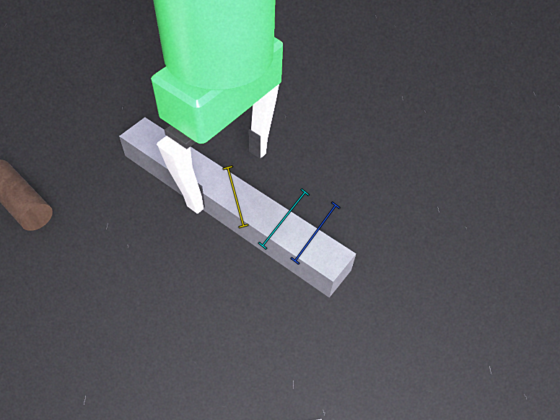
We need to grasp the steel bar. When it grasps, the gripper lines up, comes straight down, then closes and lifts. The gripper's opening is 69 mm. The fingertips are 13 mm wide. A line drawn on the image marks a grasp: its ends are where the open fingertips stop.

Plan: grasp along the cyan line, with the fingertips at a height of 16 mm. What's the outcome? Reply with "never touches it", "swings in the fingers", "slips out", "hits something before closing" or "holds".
swings in the fingers
